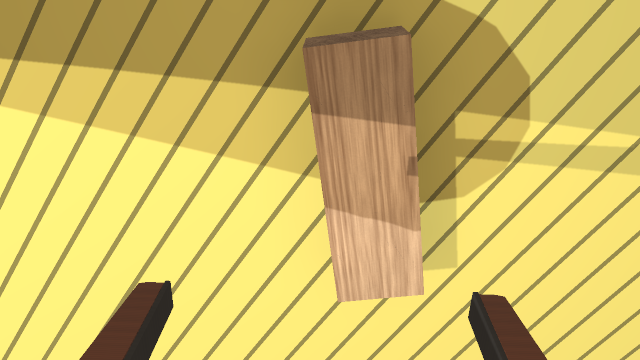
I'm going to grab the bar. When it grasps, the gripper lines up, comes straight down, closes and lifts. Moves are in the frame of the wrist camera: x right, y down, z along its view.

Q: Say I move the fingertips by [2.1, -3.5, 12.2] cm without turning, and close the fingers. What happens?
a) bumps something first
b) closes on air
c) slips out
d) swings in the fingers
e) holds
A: e
